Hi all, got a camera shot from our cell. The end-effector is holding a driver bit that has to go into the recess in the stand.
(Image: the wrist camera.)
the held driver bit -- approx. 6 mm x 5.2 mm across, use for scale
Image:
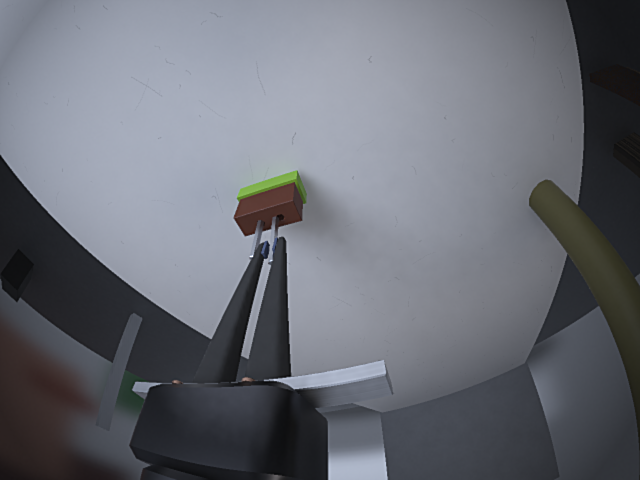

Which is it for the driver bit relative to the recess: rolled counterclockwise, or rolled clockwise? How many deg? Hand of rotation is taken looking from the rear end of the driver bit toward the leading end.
Unclear from this view: somewhere between 20° clockwise and 19° counterclockwise. A closer look or another angle would help.

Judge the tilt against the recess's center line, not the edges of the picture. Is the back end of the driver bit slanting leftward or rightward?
It slants rightward.

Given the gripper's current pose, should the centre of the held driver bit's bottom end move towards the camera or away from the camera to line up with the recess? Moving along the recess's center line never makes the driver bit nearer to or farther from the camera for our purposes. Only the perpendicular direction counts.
Towards

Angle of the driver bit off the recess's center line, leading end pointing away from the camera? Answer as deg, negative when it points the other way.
-1

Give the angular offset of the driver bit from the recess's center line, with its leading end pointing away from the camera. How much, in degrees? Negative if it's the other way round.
-1

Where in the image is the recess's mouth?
(280, 217)

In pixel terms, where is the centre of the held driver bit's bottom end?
(275, 218)

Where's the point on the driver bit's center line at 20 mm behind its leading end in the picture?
(274, 235)

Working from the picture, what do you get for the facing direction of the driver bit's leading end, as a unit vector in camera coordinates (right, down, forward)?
[-0.07, -0.69, 0.72]

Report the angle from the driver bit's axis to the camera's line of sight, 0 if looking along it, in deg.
39°

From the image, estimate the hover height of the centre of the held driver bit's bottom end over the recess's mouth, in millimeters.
0 mm

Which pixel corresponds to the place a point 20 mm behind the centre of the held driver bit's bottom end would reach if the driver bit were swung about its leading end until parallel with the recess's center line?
(273, 235)
